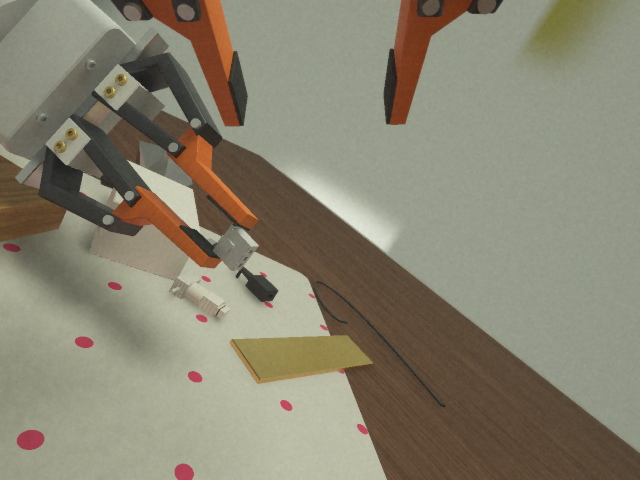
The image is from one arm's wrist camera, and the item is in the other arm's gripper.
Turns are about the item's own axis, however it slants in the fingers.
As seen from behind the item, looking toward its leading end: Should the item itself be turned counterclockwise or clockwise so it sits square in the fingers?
counterclockwise
